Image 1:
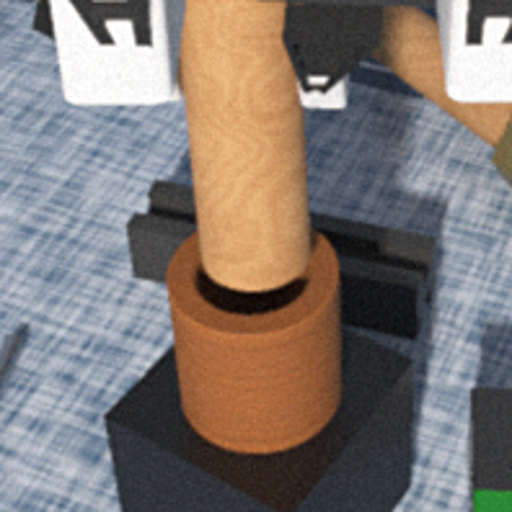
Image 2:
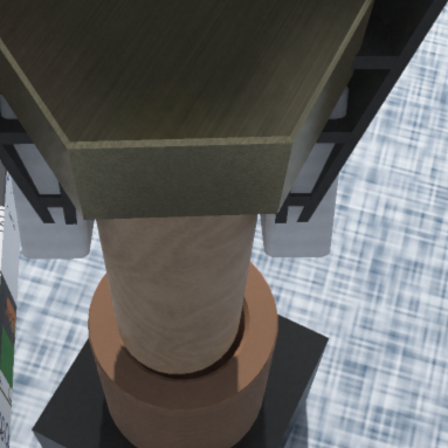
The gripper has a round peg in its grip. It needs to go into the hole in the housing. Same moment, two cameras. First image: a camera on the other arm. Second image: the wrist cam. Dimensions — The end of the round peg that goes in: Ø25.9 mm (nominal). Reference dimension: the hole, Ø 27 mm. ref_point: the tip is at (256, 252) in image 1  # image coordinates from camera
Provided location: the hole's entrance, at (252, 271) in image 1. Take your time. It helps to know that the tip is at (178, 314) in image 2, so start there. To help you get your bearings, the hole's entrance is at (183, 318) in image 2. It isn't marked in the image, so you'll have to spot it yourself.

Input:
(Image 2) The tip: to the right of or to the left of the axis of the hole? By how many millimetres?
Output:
1.0 mm left
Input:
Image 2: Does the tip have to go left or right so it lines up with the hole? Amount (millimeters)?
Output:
1.0 mm right
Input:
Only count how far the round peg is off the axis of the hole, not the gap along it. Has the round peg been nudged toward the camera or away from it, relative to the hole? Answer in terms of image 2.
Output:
Toward it
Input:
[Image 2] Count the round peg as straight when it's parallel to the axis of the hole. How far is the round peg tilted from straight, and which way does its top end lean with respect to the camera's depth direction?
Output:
3 degrees, top end toward the camera
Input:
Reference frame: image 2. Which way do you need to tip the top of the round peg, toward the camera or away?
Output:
away
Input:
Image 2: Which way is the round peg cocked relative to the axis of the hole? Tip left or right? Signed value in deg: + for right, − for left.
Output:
-1
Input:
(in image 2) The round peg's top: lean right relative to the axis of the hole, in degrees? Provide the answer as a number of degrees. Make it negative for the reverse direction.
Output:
1
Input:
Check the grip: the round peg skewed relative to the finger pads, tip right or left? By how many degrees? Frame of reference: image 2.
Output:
1° left
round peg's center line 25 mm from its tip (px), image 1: (250, 170)
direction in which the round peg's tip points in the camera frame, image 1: [0.01, 0.83, 0.56]
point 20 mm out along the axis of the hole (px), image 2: (182, 278)
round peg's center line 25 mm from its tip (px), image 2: (177, 266)
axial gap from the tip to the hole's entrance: 5.1 mm
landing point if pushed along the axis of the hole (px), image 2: (178, 323)
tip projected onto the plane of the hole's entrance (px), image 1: (257, 268)
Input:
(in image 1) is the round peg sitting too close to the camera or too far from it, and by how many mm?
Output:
too far from the camera, 1.0 mm
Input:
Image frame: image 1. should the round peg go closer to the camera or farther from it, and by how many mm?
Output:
closer to the camera, 1.0 mm
